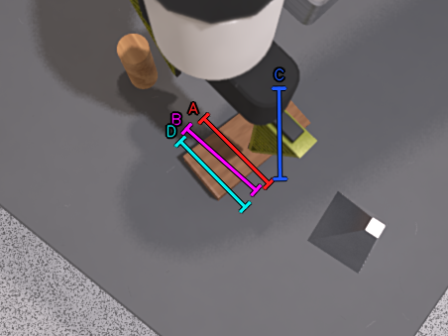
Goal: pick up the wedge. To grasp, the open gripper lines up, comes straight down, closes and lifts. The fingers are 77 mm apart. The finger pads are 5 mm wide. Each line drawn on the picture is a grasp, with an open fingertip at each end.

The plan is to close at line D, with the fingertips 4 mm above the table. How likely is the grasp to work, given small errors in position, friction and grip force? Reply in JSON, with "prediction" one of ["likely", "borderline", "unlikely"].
{"prediction": "likely"}
